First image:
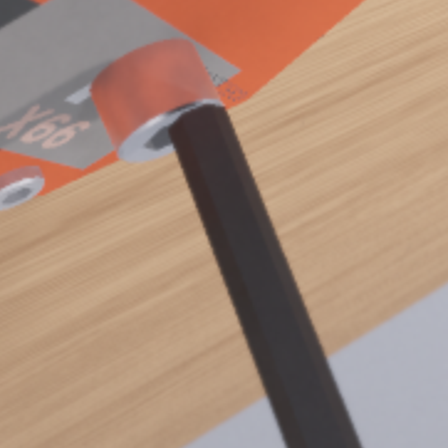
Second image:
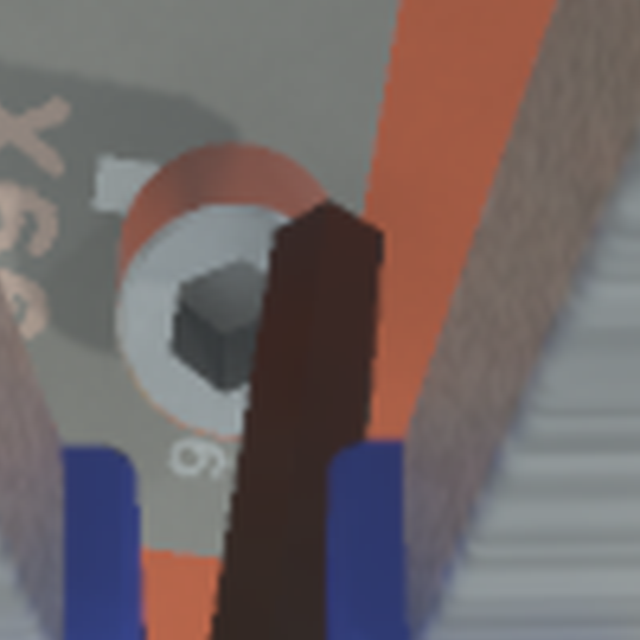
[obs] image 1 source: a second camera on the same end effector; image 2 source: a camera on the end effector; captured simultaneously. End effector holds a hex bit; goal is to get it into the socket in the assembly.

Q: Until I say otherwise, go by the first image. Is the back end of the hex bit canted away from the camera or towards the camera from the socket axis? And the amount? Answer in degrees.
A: 1° away
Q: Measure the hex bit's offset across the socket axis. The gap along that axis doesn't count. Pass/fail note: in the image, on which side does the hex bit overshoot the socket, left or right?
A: Right
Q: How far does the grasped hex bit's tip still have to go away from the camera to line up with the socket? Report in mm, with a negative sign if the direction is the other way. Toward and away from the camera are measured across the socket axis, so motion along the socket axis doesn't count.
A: 5.7
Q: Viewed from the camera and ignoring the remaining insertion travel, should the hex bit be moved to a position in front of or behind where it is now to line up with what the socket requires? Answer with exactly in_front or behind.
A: behind
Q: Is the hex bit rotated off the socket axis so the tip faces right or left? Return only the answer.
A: Right
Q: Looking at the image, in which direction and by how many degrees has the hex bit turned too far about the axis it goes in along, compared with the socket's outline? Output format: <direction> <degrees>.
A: counterclockwise 9
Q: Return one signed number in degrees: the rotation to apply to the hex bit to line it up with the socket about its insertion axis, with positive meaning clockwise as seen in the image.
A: 9
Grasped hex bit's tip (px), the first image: [195, 115]
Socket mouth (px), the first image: [173, 133]
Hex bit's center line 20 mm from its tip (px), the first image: [262, 286]
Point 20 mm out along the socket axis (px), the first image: [248, 290]
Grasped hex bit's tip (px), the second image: [328, 260]
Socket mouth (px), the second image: [233, 327]
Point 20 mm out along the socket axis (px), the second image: [236, 496]
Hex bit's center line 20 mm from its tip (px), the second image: [308, 422]
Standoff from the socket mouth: 1.3 mm
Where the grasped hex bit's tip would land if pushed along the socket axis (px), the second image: [327, 250]
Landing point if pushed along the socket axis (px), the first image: [190, 105]
